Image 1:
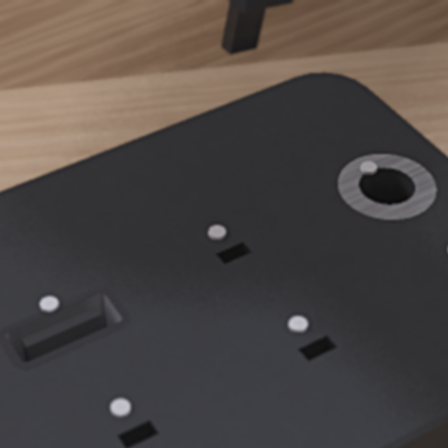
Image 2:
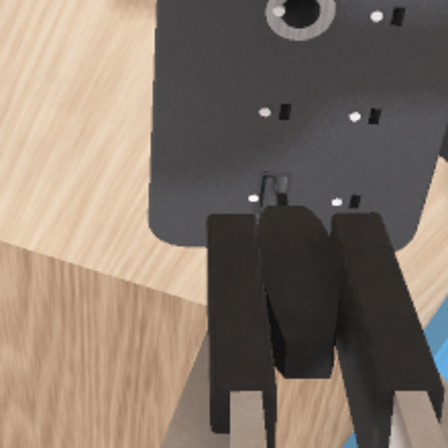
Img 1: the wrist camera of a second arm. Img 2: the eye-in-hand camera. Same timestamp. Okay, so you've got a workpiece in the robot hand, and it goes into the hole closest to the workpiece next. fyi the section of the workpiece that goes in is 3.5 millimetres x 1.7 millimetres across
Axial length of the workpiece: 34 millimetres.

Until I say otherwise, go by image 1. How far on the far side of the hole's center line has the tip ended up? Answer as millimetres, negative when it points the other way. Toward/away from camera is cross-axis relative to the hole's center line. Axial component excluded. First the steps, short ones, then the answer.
Image 1: tip at [238, 48], hole at [234, 253]
Image 2: tip at [280, 201], hole at [285, 112]
Let g be the gap along the axis, d the offset away from image 1's camera, and s the offset to the right in image 1
s ≈ -0.6 mm
In image 1 it looks 20.4 mm out along the axis: 0.71 g + 0.7 d = 20.4
In image 2 it looks 14.3 mm out along the axis: 0.64 g - 0.57 d - 0.52 s = 14.3
Solving: g = 25.1 mm, d = 3.7 mm
=> 3.7
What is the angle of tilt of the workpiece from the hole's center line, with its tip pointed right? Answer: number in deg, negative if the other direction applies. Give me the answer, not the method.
-9
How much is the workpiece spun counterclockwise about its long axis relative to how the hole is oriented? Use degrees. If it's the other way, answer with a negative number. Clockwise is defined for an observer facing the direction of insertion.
4
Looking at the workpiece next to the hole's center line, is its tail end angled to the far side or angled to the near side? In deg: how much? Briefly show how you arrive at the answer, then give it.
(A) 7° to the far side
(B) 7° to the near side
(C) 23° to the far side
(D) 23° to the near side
If it were straight, the workpiece would be seen about 56° from end-on
It's seen about 63° from end-on
Its tail end leans 63 - 56 = 7° to the far side, so its tip points to the near side
=> A
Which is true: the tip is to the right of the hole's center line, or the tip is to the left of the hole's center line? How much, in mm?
Left, 0.6 mm
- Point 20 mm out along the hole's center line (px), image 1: [241, 113]
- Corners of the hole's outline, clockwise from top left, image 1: [215, 253], [243, 241], [252, 252], [224, 264]
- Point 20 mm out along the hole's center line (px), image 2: [296, 186]
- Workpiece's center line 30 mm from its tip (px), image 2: [304, 335]
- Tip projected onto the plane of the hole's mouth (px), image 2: [268, 105]
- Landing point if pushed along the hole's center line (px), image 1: [230, 232]
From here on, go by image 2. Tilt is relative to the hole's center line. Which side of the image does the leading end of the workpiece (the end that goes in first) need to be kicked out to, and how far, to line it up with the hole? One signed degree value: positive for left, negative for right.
-2°
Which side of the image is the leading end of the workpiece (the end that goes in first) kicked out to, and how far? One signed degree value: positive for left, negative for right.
2°
